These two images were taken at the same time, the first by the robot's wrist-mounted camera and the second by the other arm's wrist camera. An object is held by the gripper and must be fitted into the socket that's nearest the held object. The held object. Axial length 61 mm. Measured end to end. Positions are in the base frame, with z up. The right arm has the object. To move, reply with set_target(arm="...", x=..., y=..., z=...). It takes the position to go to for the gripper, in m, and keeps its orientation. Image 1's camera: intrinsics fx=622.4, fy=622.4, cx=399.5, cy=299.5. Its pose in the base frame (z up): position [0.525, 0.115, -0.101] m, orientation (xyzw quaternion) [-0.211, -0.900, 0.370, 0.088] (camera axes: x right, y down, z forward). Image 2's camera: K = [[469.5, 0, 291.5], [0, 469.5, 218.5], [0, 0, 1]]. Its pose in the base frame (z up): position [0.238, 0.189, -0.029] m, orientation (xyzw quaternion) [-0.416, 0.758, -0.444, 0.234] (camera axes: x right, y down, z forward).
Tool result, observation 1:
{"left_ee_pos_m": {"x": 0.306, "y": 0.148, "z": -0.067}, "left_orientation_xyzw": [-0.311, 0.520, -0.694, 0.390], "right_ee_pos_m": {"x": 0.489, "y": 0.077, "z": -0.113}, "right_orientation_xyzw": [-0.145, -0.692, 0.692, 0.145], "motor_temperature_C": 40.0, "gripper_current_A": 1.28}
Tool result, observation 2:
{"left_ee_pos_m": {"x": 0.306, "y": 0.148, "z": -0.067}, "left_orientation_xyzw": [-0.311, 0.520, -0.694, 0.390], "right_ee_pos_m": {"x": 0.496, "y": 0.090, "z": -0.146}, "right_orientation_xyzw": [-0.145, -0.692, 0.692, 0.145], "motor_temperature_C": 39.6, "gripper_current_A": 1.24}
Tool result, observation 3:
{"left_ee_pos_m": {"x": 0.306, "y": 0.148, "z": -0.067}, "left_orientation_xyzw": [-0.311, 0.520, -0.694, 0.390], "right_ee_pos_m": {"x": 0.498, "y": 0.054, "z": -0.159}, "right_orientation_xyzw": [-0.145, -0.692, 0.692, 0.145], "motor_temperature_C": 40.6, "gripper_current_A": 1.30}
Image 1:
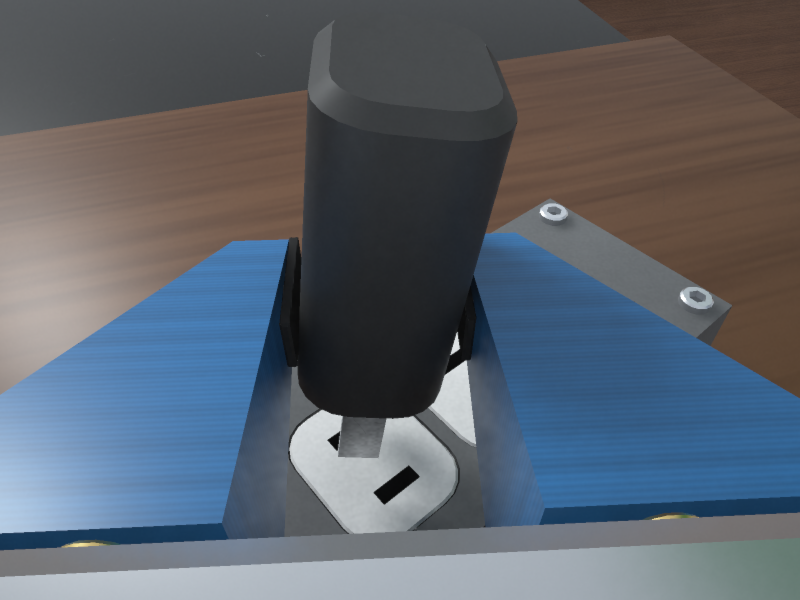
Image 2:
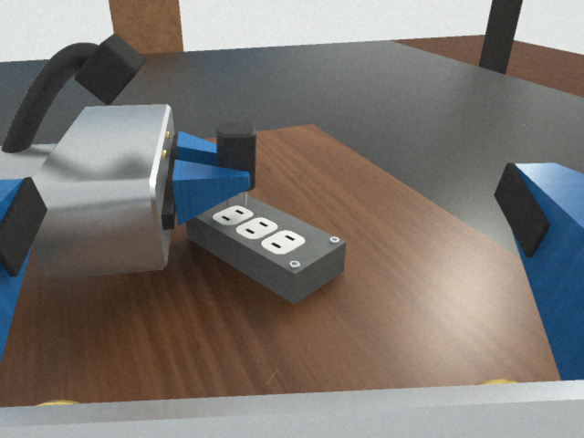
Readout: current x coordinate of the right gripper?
0.498 m
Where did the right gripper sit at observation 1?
{"x": 0.489, "y": 0.077, "z": -0.113}
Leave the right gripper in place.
set_target(arm="right", x=0.498, y=0.054, z=-0.159)
